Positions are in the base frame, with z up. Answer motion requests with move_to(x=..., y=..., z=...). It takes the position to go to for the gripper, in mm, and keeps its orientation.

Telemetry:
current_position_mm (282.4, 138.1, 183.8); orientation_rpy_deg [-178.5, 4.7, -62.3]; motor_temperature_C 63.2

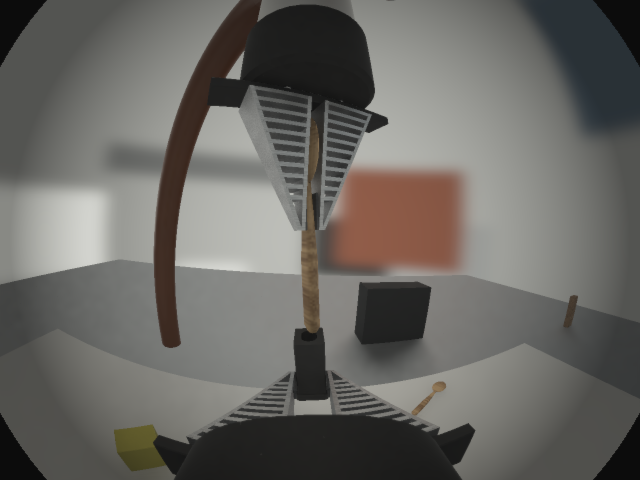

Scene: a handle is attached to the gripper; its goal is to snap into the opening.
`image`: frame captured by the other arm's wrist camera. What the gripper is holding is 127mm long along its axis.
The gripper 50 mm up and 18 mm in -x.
move_to(x=264.4, y=138.1, z=233.8)
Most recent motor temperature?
63.2 C
